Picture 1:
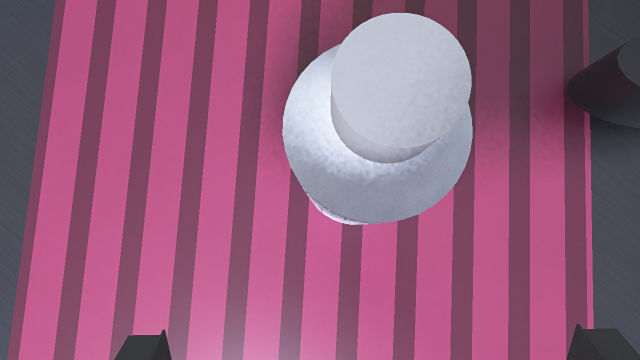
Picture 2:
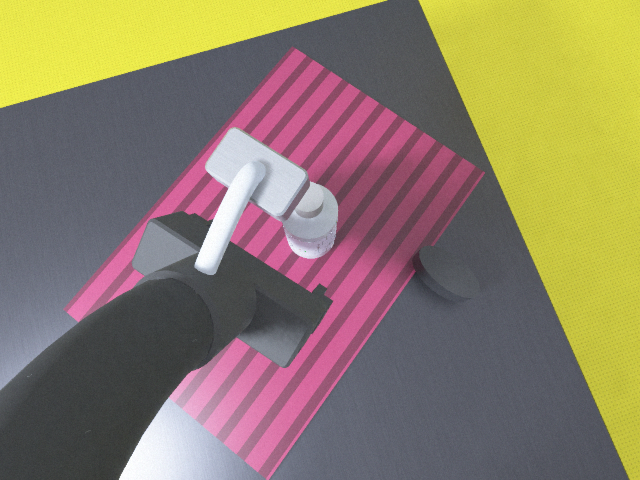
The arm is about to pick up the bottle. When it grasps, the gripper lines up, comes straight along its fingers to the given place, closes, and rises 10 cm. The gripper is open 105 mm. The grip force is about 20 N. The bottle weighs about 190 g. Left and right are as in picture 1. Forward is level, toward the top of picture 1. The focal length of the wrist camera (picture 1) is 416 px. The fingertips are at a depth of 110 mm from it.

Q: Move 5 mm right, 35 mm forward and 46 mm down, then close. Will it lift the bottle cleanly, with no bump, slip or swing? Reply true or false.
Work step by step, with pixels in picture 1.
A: Open fingertips: (231, 225) and (505, 220)
Their height above the table: 55 mm
Way in: clear.
The fingers overlap it by 17 mm from their tips.
They meet a corner or a slope.
That's too steep for friction to hold.
Answer: false

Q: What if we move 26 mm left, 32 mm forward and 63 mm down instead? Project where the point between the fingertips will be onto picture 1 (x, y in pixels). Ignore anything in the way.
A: (291, 231)

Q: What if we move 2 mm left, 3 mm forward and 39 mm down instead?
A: (351, 311)
